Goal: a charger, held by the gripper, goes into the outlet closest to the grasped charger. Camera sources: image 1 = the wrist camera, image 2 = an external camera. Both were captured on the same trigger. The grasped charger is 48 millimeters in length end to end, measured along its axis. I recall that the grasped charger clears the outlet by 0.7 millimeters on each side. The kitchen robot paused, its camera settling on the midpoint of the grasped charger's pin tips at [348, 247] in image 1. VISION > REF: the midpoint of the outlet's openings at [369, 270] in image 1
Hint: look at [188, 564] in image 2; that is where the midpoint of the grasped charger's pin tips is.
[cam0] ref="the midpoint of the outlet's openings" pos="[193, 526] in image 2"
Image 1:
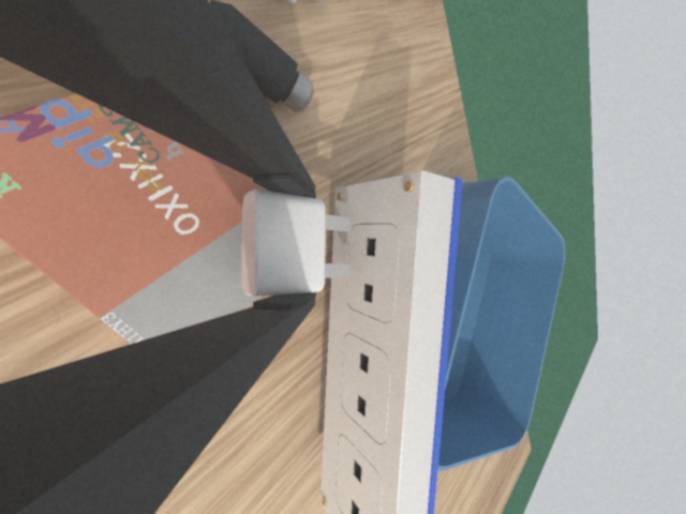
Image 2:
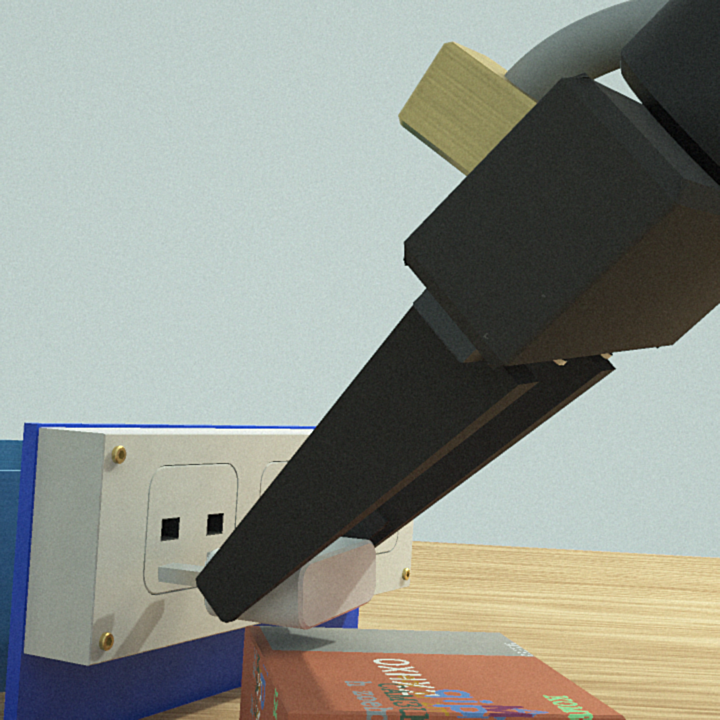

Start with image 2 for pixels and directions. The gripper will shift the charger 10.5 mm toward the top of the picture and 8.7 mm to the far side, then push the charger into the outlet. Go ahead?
Not yet. Roll the charger 5° clockwise, as seen from its back end. Then make that move, and push it straight in.

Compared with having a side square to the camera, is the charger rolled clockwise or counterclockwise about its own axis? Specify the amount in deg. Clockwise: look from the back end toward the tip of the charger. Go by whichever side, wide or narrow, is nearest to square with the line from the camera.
14° counterclockwise
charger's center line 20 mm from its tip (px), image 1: [312, 245]
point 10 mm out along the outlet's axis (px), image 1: [353, 271]
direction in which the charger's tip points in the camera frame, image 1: [0.80, 0.01, 0.60]
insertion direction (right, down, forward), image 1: [0.81, 0.00, 0.58]
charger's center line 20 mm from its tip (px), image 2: [249, 571]
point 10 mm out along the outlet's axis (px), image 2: [222, 530]
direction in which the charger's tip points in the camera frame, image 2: [-0.88, -0.02, 0.48]
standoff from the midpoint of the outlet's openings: 6.4 mm
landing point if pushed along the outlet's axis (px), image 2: [169, 561]
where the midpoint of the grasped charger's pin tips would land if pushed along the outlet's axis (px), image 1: [358, 247]

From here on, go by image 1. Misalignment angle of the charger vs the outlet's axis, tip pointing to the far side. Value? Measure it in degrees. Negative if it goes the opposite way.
1
